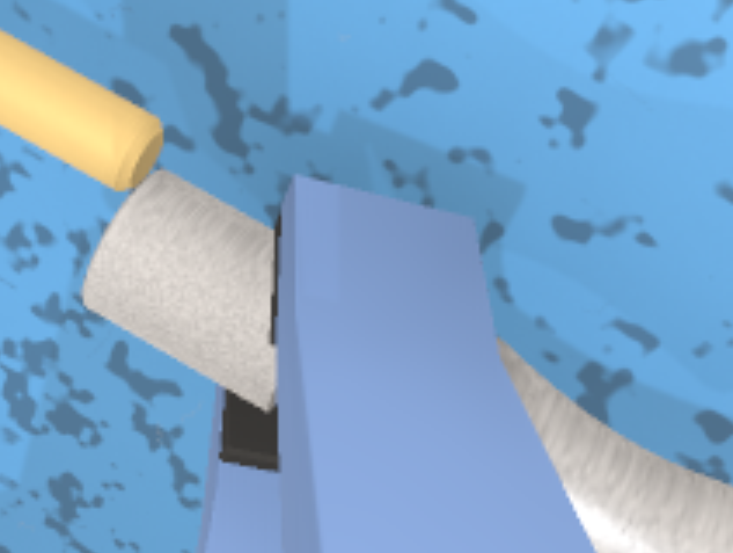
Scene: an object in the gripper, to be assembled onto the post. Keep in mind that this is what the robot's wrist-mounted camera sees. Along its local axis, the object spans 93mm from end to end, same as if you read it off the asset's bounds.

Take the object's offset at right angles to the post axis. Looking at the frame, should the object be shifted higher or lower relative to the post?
Higher
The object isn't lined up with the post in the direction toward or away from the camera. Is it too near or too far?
Too far
